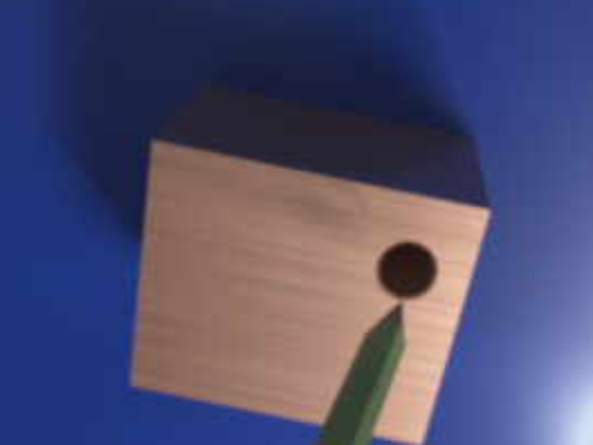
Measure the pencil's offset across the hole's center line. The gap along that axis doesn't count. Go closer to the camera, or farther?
Closer.

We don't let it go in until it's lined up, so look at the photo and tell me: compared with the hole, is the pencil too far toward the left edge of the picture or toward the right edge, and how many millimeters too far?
Toward the left edge, 1.1 mm

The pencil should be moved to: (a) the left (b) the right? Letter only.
b

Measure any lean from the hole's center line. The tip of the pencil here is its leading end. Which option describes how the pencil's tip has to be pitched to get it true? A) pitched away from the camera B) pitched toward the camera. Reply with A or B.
A

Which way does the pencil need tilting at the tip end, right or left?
Left
